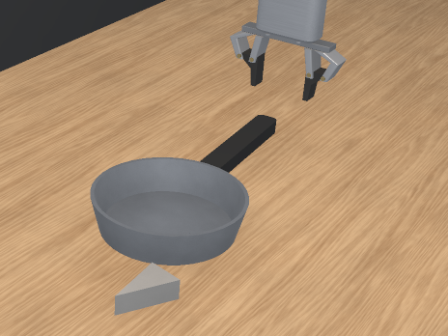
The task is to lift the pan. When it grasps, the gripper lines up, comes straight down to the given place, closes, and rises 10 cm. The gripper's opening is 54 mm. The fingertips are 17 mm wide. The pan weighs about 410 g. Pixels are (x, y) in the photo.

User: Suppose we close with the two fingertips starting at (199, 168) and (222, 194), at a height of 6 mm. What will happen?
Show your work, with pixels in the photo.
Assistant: Way in: a finger hits the pan at (217, 169).
Answer: A finger hits the pan on the way in.
